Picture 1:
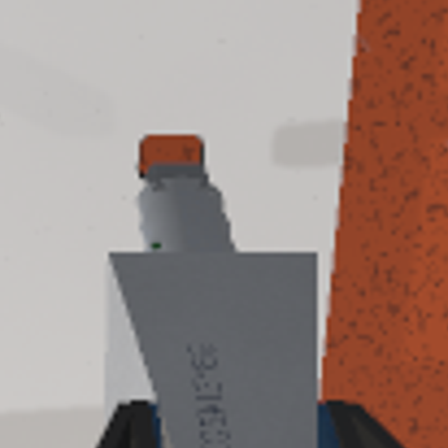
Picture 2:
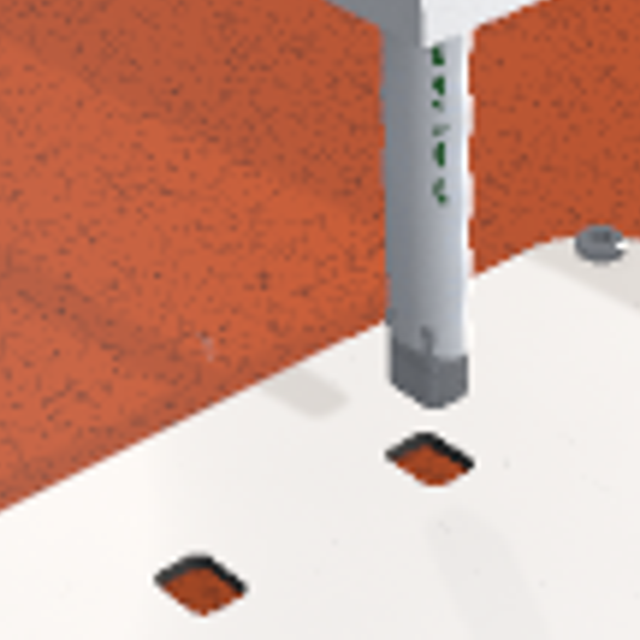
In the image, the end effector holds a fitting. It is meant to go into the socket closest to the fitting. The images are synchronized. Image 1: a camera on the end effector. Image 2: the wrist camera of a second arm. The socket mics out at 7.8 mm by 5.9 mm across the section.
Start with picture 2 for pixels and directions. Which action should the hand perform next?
It's lined up and straight, so push it straight in.
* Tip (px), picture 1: (176, 182)
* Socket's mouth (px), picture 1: (171, 158)
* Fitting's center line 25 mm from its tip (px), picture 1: (191, 261)
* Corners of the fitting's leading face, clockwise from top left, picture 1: (146, 161), (207, 161), (204, 203), (145, 203)
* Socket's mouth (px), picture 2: (430, 459)
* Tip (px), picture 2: (429, 387)
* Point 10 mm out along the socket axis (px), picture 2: (429, 377)
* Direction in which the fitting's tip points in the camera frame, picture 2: [0.00, 0.83, 0.56]
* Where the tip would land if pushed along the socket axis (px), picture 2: (430, 459)
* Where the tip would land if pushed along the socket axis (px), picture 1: (171, 158)
